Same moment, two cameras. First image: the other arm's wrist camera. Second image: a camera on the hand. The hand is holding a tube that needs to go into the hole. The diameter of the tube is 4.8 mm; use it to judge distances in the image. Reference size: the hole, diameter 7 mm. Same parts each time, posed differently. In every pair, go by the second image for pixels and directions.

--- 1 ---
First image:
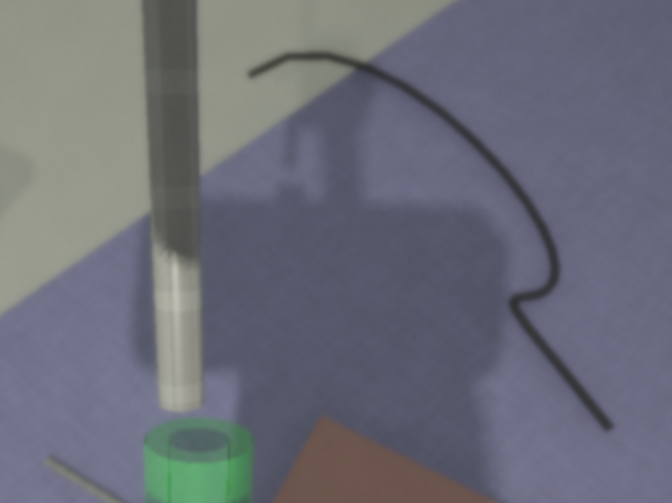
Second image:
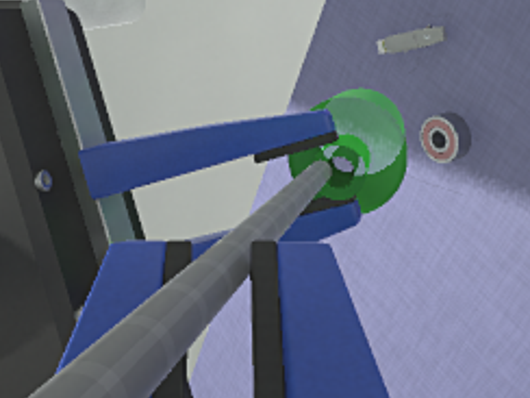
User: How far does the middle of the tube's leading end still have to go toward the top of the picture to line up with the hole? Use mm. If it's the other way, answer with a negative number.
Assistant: -0.9

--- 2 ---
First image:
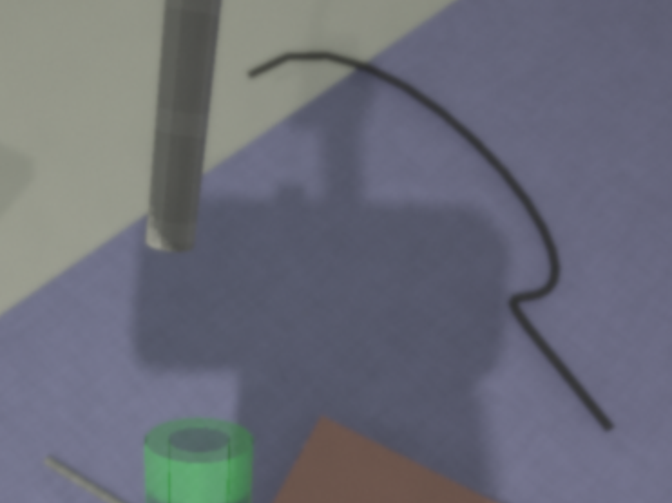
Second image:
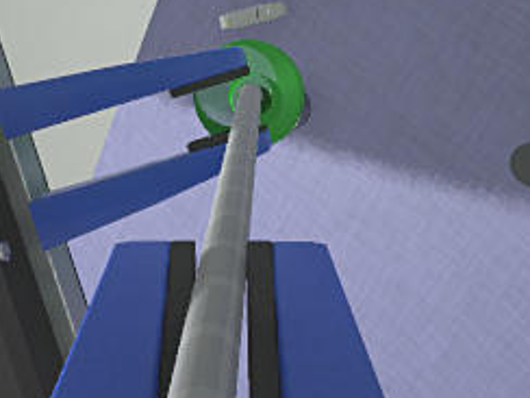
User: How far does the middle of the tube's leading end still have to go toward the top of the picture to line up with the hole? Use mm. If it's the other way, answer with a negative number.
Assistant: -2.2
